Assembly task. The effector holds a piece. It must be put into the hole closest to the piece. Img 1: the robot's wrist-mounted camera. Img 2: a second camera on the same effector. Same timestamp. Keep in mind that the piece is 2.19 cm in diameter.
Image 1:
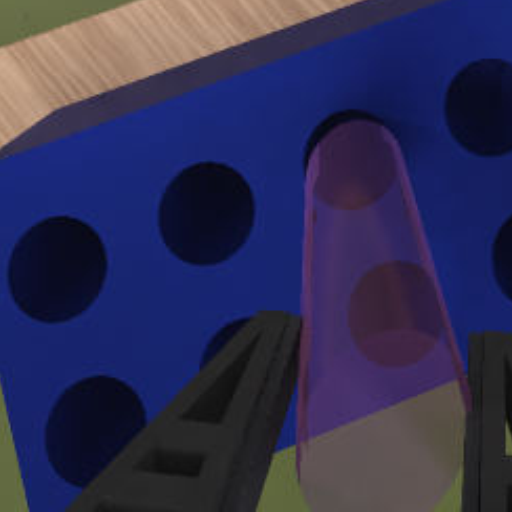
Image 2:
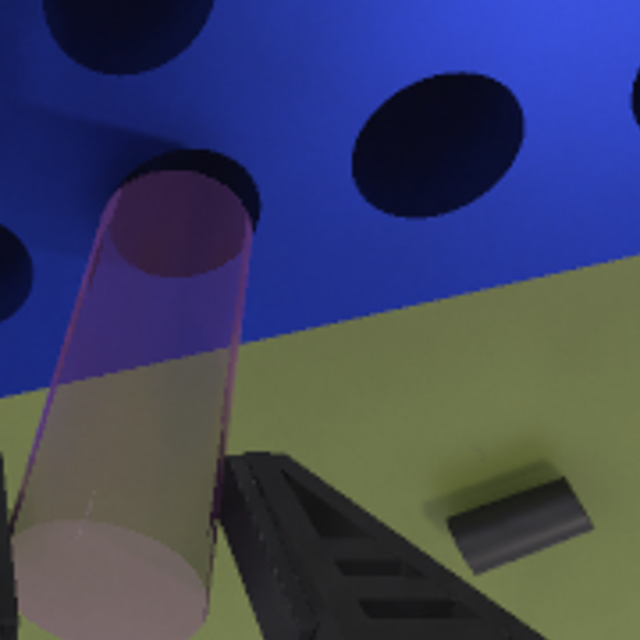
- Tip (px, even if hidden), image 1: (355, 170)
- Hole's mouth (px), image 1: (350, 159)
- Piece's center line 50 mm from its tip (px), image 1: (374, 333)
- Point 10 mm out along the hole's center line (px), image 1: (343, 184)
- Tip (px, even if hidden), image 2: (175, 231)
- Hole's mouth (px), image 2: (183, 216)
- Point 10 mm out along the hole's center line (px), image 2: (190, 252)
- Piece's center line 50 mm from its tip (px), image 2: (123, 476)
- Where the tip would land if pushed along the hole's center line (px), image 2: (172, 216)
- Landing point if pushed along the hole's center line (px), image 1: (357, 159)
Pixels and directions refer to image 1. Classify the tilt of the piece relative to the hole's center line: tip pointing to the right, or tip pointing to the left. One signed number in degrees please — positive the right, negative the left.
-10
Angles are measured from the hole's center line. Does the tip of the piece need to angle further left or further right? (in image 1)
Further right
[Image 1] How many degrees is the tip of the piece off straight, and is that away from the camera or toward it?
6°, away from the camera
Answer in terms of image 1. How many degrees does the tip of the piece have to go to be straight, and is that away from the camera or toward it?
6°, toward the camera
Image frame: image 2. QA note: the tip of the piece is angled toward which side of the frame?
Right
